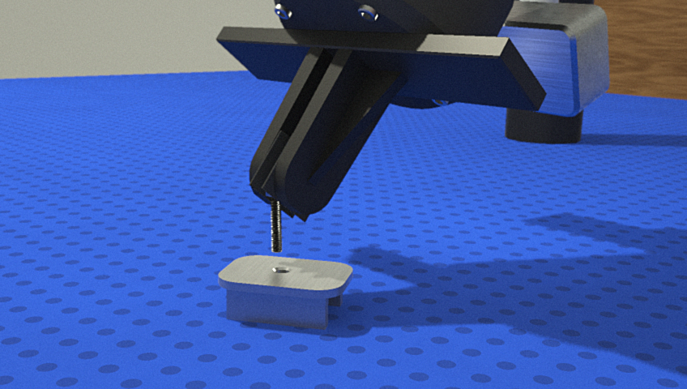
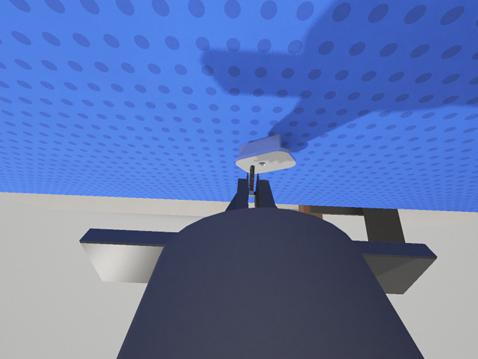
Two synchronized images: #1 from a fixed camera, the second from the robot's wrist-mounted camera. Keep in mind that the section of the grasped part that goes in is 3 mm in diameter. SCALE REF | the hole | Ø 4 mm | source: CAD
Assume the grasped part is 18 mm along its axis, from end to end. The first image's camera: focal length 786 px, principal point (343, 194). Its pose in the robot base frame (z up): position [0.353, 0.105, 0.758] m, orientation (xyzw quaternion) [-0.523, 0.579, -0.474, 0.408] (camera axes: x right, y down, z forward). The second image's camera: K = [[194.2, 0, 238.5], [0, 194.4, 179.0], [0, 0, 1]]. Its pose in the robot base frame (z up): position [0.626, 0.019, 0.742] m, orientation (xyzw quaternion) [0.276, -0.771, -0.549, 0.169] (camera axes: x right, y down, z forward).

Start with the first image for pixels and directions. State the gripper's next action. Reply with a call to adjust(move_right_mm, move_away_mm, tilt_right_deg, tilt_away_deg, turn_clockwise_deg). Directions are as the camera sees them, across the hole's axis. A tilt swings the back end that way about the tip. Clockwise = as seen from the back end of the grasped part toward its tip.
adjust(1.4, -6.8, 1, -1, 0)
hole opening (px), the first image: (282, 270)
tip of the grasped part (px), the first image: (276, 251)
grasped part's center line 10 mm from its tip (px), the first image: (276, 215)
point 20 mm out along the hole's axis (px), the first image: (282, 195)
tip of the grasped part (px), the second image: (252, 166)
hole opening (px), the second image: (262, 163)
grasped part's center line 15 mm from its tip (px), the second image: (251, 191)
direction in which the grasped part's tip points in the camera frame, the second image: [0.07, -0.94, 0.33]
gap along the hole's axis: 0.31 cm
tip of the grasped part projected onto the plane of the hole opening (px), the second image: (252, 161)
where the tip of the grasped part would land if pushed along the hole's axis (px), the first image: (276, 262)

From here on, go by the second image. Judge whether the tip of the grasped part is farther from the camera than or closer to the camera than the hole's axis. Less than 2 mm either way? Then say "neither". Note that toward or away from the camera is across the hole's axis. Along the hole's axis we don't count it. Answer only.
closer

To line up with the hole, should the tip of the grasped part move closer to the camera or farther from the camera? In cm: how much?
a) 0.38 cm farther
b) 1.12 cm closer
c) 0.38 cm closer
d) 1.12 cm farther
a
